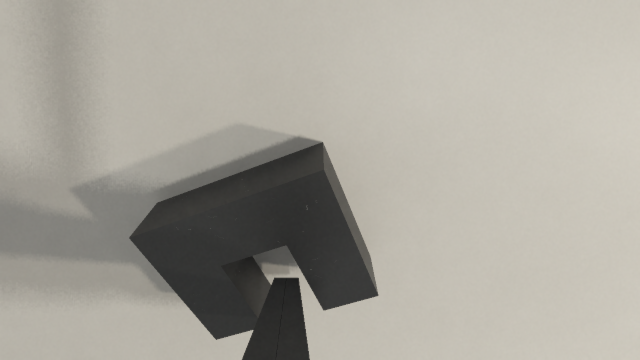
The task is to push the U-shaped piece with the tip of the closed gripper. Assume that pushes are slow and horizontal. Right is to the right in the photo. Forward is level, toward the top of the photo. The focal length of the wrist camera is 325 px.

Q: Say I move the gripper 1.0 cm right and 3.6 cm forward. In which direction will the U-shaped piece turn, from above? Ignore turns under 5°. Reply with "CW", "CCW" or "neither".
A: CCW

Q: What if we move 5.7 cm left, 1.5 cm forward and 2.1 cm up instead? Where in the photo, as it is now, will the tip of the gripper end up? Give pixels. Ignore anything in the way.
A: (131, 299)

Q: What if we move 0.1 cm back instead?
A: (287, 287)
